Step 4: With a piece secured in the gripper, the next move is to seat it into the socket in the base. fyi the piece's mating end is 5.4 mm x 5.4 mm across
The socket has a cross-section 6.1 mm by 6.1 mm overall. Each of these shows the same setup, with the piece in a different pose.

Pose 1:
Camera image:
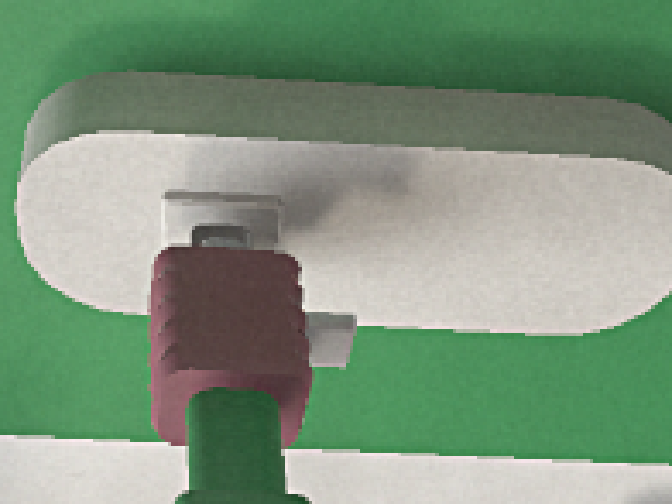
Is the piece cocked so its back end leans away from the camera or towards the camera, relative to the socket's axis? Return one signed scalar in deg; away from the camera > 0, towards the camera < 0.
-6.3
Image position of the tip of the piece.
(221, 250)
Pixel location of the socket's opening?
(221, 246)
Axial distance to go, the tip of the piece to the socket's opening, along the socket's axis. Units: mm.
0.4 mm

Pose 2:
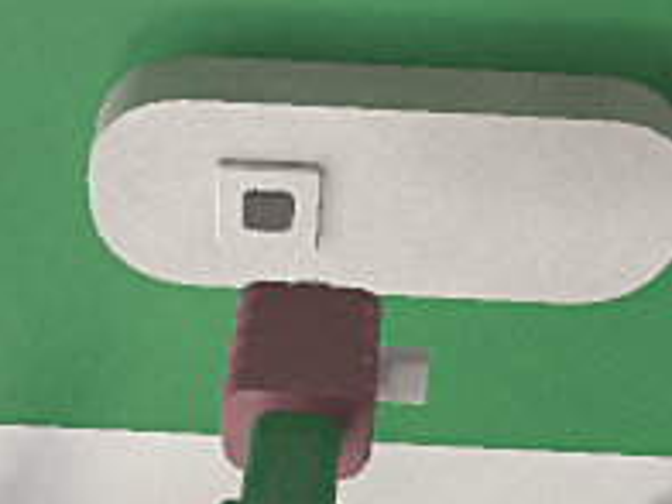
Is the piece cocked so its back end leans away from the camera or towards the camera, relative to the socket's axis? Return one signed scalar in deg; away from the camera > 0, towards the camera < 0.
-5.2
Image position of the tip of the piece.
(313, 292)
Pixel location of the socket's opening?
(268, 211)
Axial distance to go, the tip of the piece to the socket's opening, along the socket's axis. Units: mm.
18.1 mm

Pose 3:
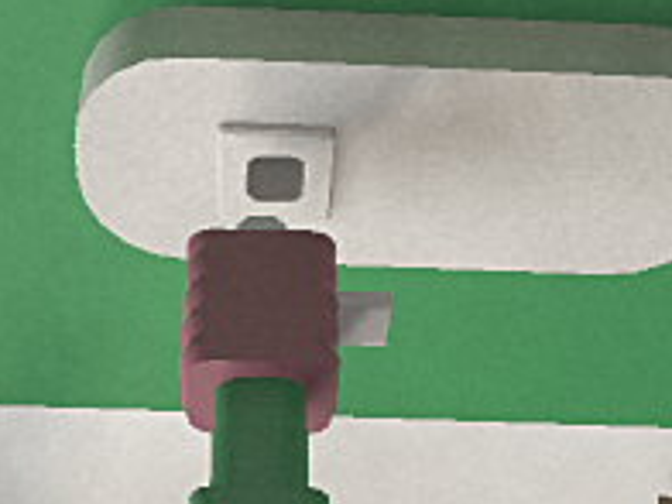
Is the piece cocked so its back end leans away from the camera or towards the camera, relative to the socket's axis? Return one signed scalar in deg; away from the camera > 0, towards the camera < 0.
0.9
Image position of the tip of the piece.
(261, 228)
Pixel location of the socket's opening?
(276, 179)
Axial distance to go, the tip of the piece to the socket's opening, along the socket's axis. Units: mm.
7.5 mm

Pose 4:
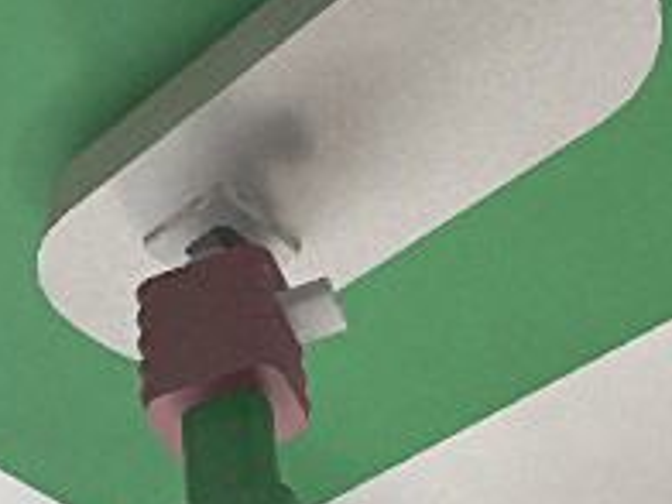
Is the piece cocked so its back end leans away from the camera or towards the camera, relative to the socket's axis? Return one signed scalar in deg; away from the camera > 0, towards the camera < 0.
-4.4
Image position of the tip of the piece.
(213, 261)
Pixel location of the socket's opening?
(222, 252)
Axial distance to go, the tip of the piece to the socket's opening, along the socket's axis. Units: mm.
0.4 mm

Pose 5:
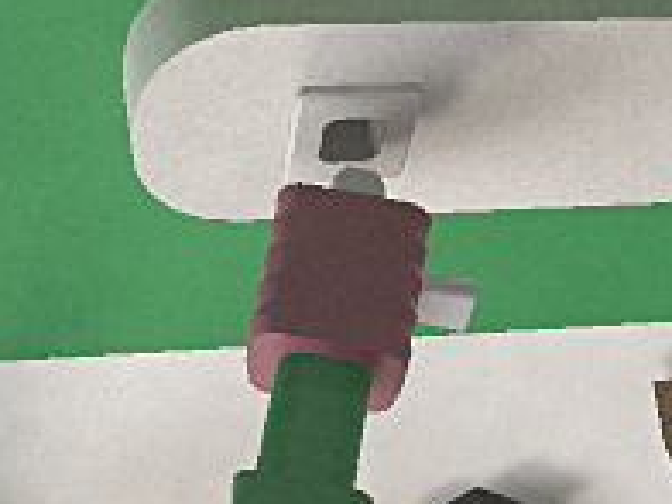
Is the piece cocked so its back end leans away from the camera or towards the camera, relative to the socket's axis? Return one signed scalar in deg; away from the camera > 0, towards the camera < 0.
-3.9
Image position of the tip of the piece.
(359, 180)
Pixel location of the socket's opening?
(352, 141)
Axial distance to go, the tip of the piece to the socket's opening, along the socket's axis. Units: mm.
3.0 mm

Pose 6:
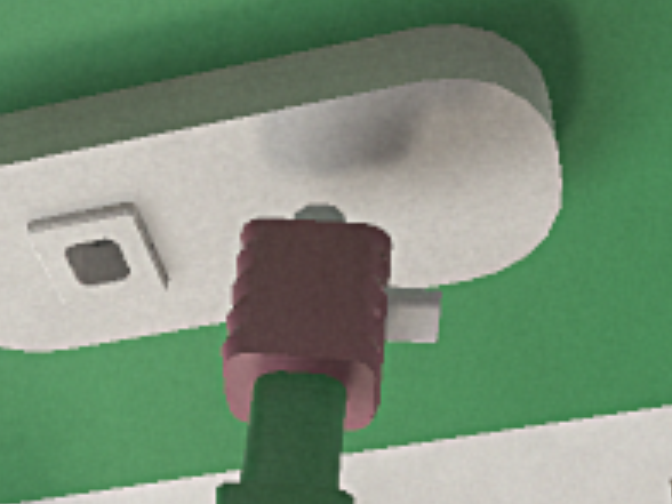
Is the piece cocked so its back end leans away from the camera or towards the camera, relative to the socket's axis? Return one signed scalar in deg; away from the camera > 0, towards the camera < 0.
3.9
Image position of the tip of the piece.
(321, 216)
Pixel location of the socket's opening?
(98, 263)
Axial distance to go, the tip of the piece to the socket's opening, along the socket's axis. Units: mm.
2.7 mm

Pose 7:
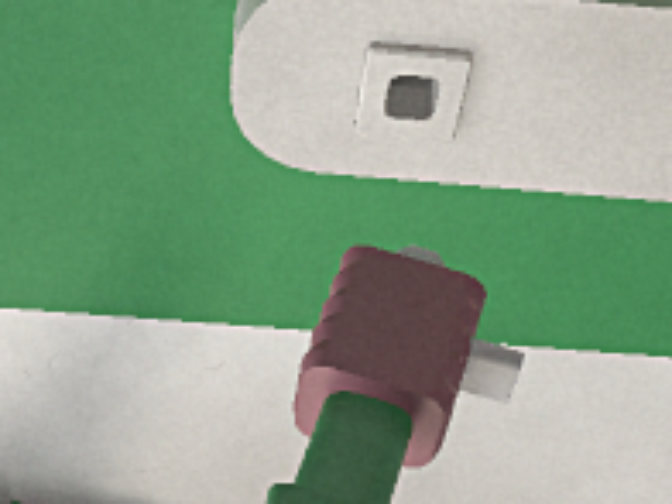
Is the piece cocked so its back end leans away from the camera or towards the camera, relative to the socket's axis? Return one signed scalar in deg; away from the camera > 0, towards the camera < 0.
-3.7
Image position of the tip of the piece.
(421, 260)
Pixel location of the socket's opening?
(412, 98)
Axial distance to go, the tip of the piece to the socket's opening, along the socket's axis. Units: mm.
29.2 mm

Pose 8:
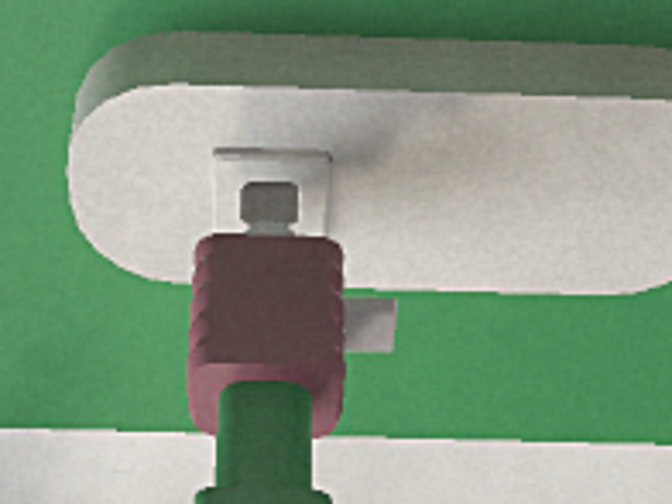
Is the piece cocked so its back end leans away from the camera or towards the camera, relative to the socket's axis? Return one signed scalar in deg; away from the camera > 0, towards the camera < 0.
0.0
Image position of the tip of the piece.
(269, 234)
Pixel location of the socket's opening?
(270, 204)
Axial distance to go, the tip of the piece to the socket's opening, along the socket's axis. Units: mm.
4.5 mm
